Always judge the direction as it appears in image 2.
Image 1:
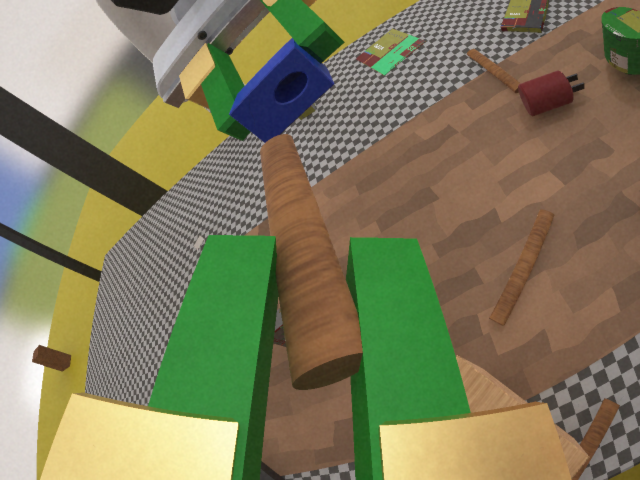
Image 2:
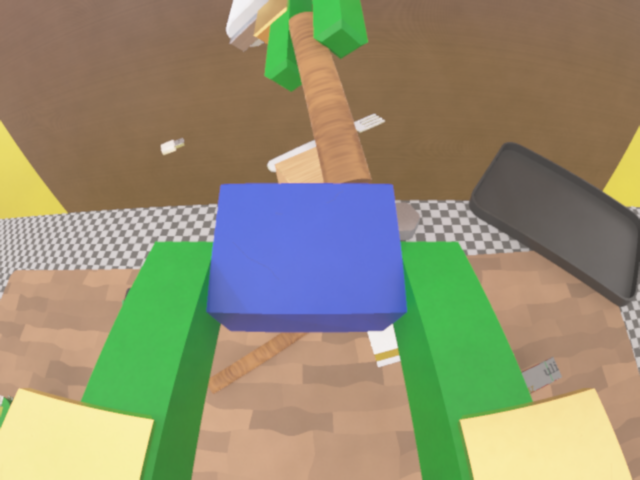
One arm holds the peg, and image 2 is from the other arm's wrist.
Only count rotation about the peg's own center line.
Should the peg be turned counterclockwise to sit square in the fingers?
Yes
